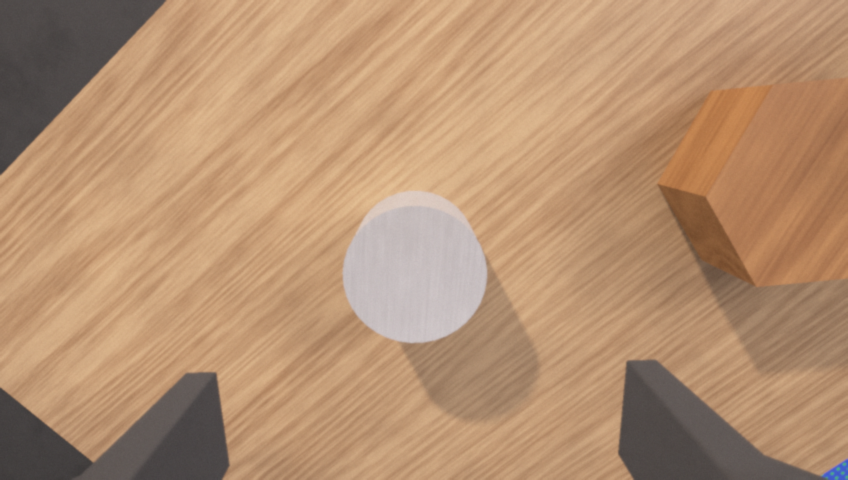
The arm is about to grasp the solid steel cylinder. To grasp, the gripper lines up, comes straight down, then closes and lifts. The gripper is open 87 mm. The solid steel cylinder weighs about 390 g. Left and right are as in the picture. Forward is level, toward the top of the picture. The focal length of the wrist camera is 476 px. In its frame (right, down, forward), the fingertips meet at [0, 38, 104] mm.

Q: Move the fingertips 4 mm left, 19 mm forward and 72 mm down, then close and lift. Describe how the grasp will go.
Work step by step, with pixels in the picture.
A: Open fingertips: [285, 249] and [531, 243]
Their height above the table: 11 mm
Way in: clear.
The fingers overlap it by 21 mm from their tips.
Width at the pads: 44 mm
Once gripped, the pads press on it head-on.
Weight: about 390 g
Center of mass: [415, 262], 5 mm horizontally from the middle of where it's gripped
The pads can hold that.
Answer: It's held firmly, and lifts cleanly.

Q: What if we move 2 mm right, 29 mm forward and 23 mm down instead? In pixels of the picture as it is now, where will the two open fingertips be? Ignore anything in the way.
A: [255, 260] and [602, 251]

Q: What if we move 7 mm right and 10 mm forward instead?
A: [252, 378] and [659, 367]

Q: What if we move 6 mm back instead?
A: [226, 443] and [619, 432]

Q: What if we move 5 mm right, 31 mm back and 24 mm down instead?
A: [287, 464] and [593, 455]

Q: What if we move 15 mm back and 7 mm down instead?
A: [240, 457] and [601, 447]

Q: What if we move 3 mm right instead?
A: [238, 420] and [637, 408]

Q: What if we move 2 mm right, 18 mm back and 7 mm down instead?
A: [251, 469] and [611, 458]
